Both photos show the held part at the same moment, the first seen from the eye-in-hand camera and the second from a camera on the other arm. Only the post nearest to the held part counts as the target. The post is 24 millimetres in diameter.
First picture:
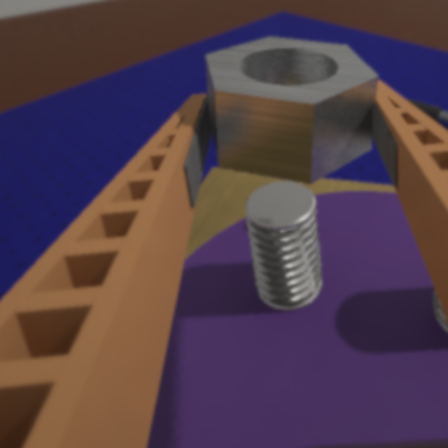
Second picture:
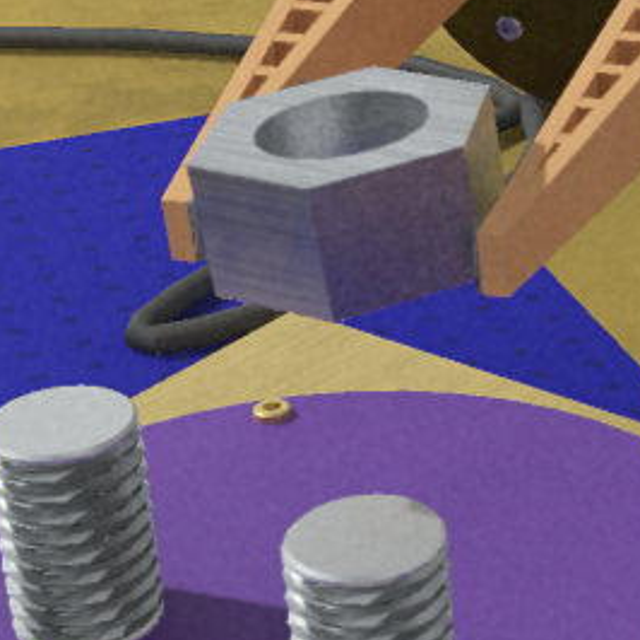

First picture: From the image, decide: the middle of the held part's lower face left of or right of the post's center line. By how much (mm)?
right, 4.0 mm
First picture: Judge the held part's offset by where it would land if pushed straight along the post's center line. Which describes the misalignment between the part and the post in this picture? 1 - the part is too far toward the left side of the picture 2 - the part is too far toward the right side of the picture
2
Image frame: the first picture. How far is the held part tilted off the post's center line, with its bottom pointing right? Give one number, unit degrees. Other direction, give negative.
-6
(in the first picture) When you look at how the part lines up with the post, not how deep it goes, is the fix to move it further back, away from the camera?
Yes
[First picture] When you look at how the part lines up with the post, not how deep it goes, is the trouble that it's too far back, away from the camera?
No
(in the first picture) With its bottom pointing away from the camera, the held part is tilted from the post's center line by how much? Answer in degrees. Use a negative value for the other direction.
-1
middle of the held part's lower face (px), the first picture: [287, 136]
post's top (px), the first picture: [280, 201]
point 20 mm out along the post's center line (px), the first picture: [274, 150]
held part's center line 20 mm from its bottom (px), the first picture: [288, 66]
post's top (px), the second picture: [364, 534]
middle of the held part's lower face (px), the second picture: [367, 253]
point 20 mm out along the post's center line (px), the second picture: [353, 413]
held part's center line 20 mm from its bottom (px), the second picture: [342, 126]
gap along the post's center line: 35.9 mm
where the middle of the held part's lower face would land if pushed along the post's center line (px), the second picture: [385, 466]
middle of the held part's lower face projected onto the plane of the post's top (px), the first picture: [297, 240]
